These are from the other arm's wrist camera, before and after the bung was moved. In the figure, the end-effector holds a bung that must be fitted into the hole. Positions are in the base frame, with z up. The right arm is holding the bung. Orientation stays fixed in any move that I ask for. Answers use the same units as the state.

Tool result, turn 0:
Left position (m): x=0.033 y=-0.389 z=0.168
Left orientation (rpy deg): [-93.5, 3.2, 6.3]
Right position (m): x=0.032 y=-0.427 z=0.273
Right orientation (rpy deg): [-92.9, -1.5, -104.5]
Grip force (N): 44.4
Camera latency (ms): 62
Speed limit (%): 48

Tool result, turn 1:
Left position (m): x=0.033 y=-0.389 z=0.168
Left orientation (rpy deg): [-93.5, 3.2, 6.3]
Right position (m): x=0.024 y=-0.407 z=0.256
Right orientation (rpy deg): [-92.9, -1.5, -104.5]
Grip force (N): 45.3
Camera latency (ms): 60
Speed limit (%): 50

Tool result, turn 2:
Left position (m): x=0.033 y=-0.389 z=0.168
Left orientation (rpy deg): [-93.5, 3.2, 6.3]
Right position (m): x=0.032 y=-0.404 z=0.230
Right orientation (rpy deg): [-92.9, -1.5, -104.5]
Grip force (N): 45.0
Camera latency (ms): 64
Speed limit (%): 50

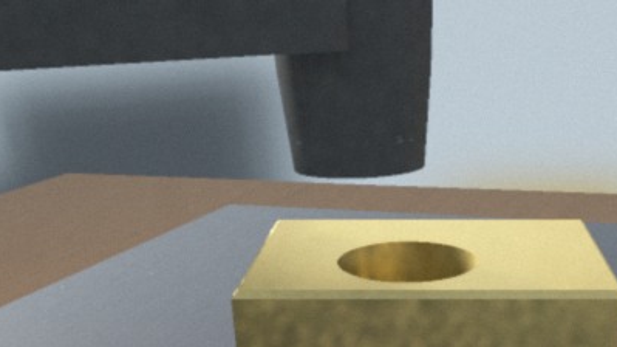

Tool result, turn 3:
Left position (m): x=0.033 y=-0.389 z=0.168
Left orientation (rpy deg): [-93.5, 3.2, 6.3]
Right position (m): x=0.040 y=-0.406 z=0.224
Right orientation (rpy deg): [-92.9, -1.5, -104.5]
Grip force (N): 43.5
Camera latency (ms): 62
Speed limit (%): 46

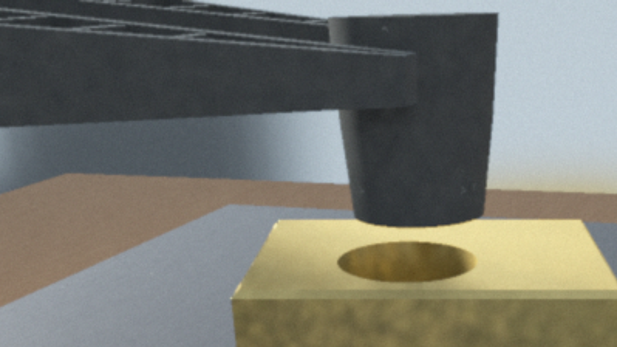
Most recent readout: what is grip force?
43.5 N

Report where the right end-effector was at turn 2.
x=0.032 y=-0.404 z=0.230
